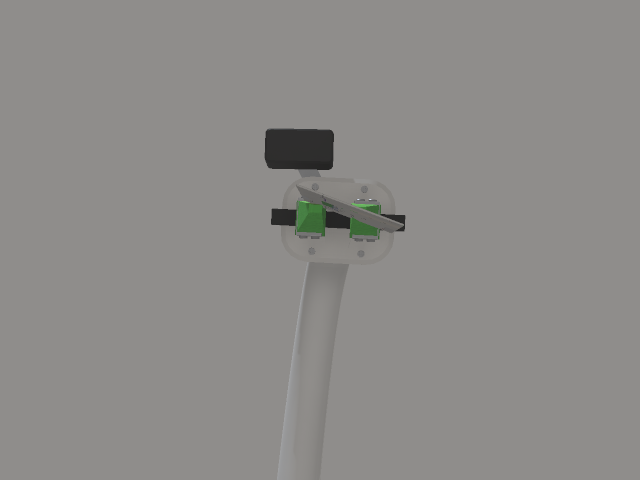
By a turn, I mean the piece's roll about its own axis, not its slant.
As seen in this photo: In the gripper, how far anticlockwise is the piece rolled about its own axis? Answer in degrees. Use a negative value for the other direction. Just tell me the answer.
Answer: -18
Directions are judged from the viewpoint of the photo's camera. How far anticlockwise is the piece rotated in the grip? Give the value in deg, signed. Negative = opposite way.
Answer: -18
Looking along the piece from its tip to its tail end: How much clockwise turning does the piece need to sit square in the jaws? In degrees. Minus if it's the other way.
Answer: -18
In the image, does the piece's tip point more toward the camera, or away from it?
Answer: Toward
